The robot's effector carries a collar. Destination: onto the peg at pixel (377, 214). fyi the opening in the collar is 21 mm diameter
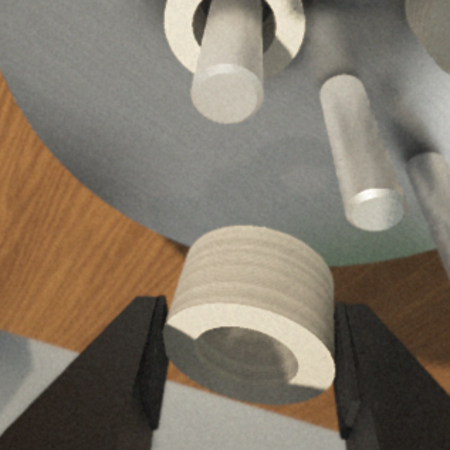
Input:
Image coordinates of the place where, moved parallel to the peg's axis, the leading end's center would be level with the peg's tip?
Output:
(257, 255)

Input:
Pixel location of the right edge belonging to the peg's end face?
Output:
(403, 212)

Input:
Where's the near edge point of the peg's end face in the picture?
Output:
(377, 196)

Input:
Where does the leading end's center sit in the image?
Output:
(257, 277)

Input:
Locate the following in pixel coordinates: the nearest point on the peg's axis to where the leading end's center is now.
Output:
(384, 235)

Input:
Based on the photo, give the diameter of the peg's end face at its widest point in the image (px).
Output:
52

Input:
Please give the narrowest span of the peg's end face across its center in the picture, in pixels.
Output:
33

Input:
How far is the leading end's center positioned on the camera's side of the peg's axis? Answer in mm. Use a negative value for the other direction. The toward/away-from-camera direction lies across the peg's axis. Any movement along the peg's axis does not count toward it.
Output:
-12

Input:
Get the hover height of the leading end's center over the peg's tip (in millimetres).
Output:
6

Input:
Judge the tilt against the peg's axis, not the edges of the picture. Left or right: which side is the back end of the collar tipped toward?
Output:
Left

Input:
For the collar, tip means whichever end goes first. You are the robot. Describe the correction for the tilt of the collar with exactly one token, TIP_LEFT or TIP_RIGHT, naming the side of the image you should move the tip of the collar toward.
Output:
TIP_LEFT

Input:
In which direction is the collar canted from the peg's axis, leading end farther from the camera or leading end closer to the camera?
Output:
Farther

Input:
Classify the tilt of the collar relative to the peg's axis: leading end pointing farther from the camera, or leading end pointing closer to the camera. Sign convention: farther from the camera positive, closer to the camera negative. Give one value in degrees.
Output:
+4

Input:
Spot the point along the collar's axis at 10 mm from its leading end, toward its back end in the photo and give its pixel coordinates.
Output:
(251, 318)

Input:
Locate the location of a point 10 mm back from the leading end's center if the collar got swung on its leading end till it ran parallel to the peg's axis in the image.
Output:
(257, 320)
